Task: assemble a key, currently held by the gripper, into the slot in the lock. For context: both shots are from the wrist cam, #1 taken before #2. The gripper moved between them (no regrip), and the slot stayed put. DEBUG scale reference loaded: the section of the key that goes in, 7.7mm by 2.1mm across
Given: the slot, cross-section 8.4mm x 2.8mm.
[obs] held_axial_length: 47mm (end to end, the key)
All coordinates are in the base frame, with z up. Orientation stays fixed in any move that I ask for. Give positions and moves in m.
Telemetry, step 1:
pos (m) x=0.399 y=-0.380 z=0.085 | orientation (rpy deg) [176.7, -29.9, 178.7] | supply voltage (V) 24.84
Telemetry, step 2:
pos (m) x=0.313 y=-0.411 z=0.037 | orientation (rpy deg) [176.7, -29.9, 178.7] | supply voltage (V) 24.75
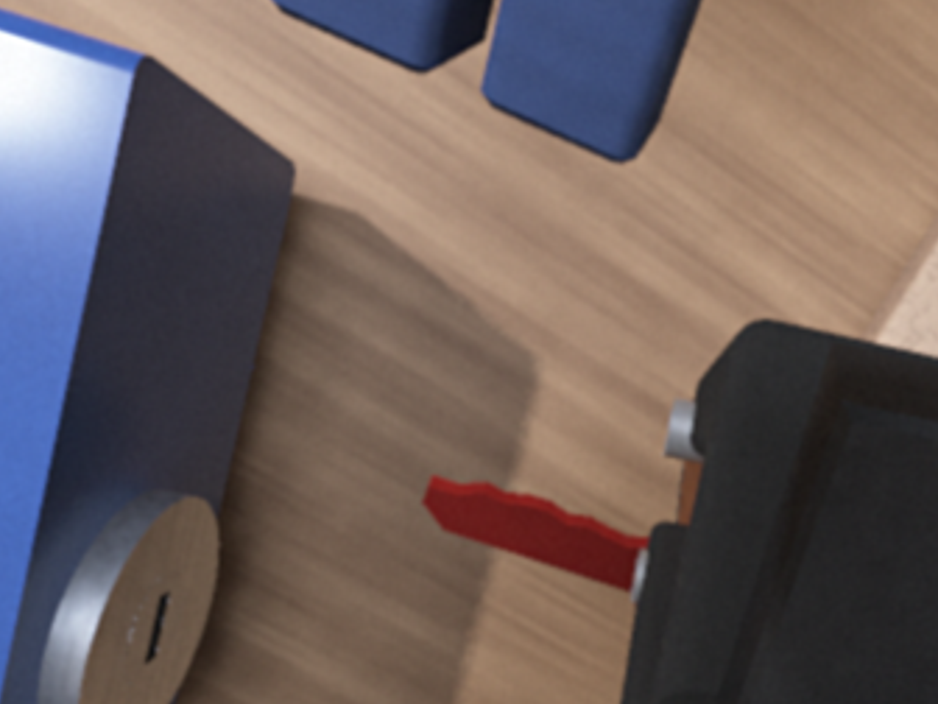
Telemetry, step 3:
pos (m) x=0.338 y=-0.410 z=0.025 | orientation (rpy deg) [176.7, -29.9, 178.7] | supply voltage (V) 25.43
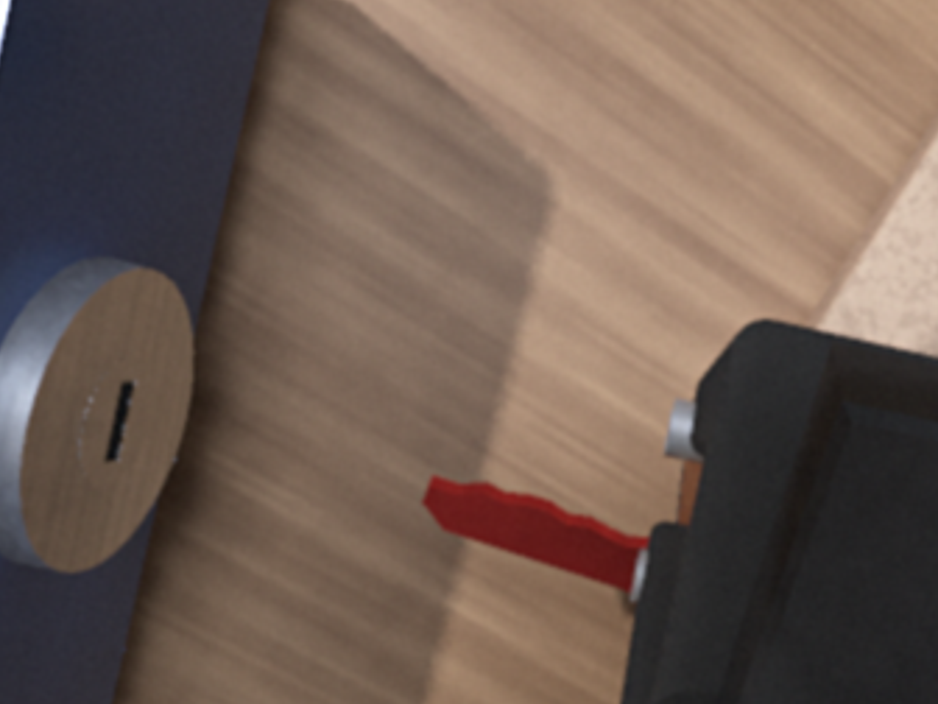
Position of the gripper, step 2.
x=0.313 y=-0.411 z=0.037

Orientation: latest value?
[176.7, -29.9, 178.7]

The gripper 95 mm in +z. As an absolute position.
x=0.338 y=-0.410 z=0.120
